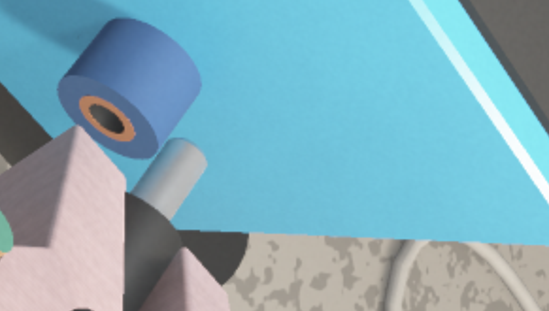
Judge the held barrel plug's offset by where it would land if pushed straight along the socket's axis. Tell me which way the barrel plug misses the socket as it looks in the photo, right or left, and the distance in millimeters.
Right, 11 millimeters
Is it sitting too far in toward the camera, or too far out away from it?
Too far in toward the camera
